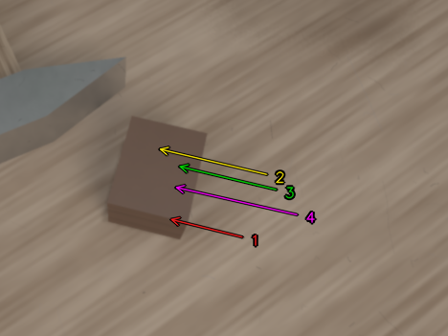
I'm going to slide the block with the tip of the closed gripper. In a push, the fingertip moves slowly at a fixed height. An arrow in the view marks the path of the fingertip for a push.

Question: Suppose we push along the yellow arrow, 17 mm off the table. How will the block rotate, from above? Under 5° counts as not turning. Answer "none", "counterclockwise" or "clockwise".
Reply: counterclockwise
